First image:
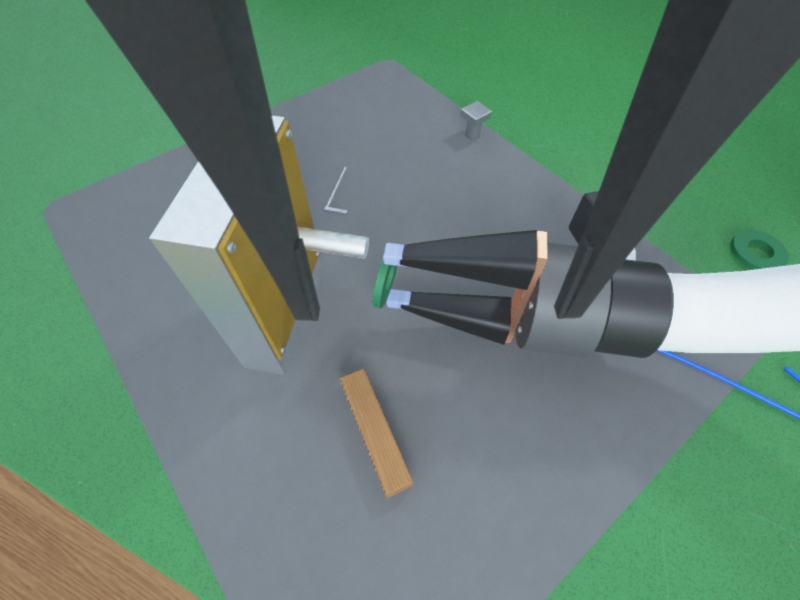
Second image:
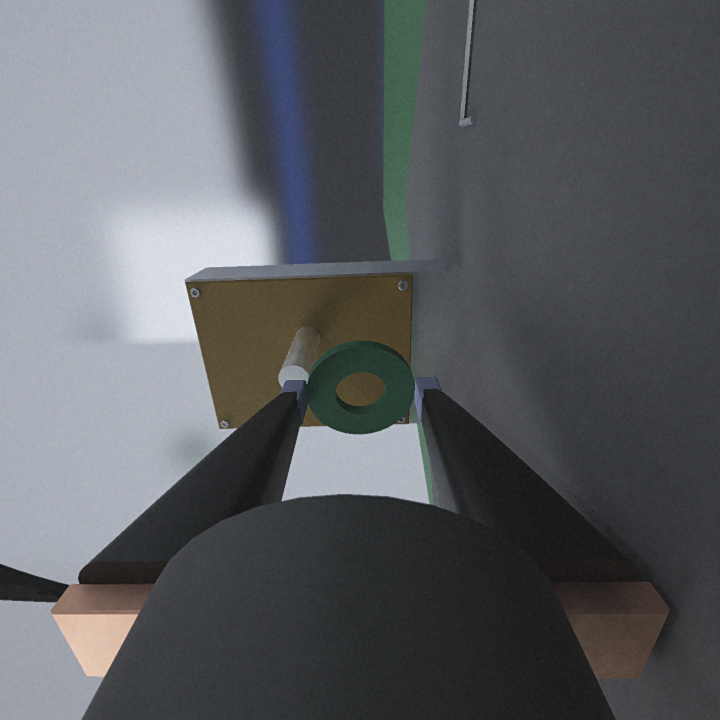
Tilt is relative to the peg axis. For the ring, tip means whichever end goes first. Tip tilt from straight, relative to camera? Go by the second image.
5.4° toward the camera.
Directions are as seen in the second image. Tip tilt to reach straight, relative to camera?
5.4° away from the camera.
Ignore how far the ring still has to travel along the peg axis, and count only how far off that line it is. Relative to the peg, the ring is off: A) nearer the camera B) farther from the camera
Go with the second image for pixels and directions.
A
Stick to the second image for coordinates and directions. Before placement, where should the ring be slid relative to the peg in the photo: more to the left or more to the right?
It should be slid more to the left.
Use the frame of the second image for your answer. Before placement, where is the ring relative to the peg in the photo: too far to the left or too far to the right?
It's too far to the right.
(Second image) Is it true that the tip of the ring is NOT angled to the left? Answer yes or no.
no
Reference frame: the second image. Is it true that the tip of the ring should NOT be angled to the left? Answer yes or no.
yes
